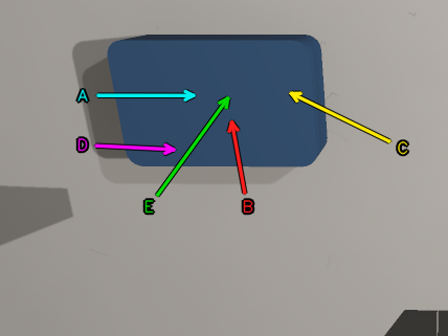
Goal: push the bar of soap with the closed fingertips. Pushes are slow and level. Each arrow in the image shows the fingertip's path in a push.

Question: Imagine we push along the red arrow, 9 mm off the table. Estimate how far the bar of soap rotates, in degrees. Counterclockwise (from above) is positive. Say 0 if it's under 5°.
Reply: 0
